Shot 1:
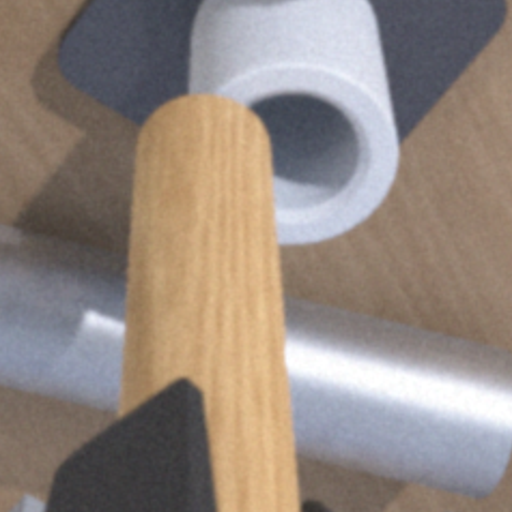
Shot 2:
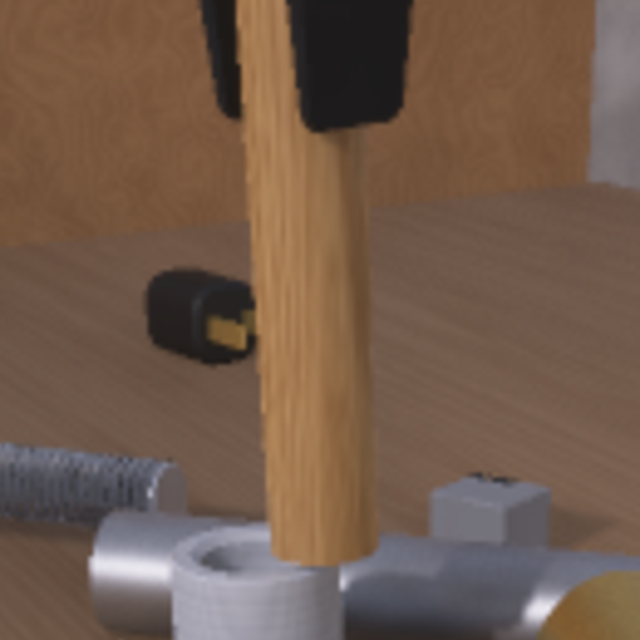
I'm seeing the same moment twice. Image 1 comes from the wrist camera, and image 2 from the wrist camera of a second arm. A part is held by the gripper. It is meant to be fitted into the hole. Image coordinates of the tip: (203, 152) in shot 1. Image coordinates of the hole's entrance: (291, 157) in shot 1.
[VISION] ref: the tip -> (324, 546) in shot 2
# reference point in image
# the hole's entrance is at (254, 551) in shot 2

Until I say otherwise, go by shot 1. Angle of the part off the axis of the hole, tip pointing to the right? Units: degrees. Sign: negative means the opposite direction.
-1
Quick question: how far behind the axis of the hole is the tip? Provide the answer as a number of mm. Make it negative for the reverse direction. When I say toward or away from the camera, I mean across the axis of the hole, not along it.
-2
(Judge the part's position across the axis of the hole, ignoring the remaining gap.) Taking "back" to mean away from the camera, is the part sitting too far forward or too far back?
too far forward
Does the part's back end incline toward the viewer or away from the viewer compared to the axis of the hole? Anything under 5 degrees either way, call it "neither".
neither
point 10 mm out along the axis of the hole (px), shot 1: (294, 199)
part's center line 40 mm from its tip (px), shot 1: (204, 339)
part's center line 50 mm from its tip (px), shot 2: (309, 208)
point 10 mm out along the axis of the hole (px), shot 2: (251, 489)
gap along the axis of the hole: 1 mm
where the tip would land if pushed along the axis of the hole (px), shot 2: (325, 554)
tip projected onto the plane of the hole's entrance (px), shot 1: (203, 147)
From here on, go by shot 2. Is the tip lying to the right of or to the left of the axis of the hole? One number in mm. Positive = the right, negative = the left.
11
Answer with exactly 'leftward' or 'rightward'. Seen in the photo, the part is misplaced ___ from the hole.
rightward
